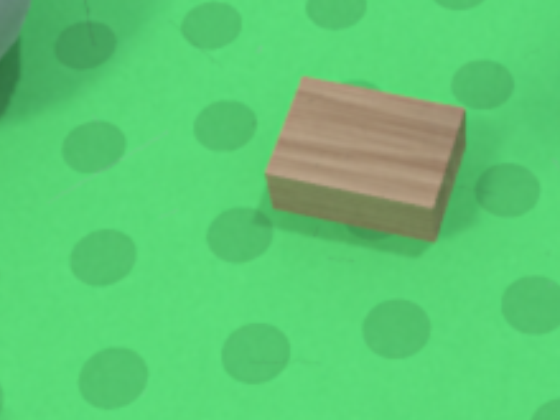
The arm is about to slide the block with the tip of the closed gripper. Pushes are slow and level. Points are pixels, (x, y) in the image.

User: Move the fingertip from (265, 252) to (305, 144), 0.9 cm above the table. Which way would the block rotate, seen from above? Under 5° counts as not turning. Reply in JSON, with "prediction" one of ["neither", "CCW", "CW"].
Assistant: {"prediction": "CW"}
